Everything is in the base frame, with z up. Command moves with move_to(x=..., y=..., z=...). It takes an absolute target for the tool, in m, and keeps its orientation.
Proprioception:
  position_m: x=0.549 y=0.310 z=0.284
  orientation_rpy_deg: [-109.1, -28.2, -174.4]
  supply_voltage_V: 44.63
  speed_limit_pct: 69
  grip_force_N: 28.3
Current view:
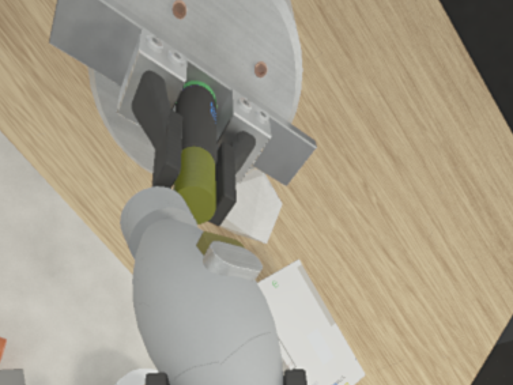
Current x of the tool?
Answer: 0.549
